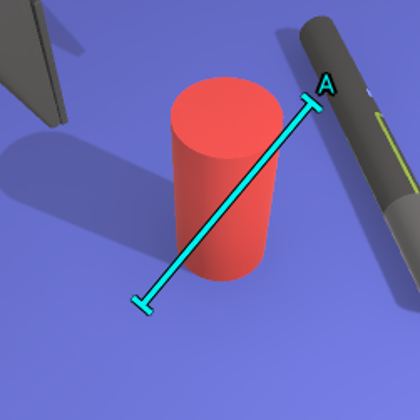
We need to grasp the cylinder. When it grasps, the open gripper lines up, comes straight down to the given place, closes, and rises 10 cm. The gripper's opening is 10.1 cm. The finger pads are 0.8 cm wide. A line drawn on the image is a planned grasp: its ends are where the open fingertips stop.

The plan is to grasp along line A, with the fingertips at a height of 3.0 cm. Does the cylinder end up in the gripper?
Yes
